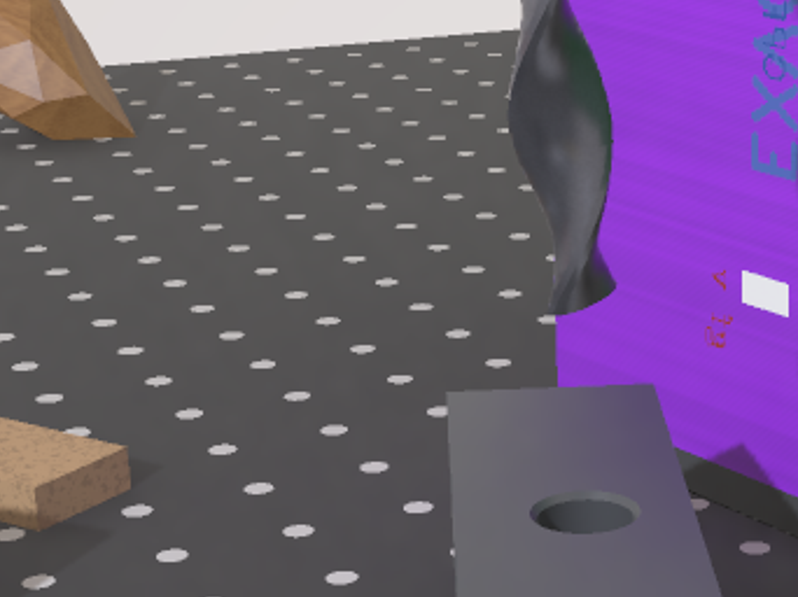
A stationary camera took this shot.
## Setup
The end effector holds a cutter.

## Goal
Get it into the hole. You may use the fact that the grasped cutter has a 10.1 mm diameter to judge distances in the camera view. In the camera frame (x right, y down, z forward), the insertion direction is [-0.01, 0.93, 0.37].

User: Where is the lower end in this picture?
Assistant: x=582, y=298
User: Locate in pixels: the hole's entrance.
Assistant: x=585, y=511
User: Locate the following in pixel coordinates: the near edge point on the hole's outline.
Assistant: x=585, y=530
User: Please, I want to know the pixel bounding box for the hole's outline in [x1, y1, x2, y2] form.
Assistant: [536, 493, 633, 530]
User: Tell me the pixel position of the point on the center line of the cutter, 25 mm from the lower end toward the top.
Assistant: x=551, y=56
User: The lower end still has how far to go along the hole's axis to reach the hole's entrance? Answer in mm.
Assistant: 25 mm
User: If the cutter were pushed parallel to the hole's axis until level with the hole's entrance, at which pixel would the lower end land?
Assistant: x=587, y=527
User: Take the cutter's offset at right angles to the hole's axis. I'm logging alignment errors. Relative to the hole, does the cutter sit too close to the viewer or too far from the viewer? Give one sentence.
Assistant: It sits too close to the viewer.
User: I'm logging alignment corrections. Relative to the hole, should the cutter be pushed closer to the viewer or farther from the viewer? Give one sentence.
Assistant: It should be pushed farther from the viewer.
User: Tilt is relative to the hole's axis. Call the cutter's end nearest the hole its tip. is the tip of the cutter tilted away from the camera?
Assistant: yes
